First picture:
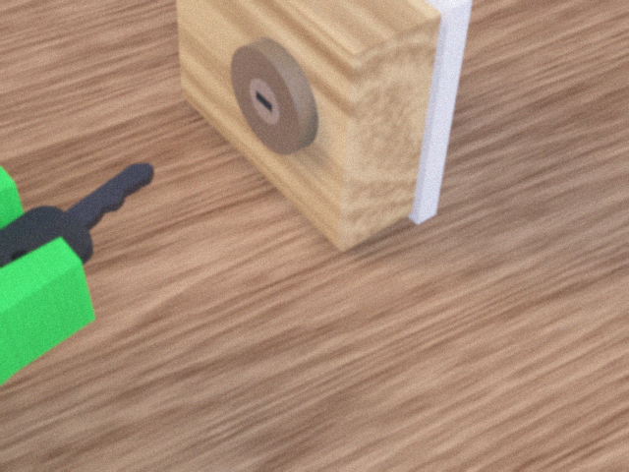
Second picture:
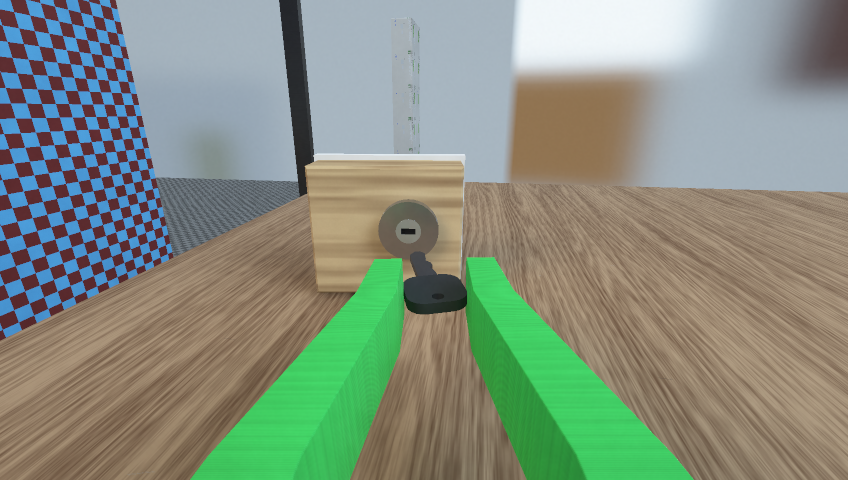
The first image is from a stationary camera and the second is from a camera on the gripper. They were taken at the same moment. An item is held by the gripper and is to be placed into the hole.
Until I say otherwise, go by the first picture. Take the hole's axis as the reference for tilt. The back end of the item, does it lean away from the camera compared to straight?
No

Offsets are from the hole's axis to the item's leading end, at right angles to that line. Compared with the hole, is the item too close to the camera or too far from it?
Too close

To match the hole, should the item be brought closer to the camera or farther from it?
Farther

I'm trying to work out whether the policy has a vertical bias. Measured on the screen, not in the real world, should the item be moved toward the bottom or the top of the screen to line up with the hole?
Top

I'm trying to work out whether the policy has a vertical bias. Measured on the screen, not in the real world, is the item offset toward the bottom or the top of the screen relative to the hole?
Bottom

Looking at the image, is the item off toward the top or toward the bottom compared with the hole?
It's off toward the bottom of the image.

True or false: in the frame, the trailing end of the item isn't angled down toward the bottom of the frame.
False

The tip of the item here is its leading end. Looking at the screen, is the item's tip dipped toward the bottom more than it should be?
No

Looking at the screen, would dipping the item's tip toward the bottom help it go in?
Yes
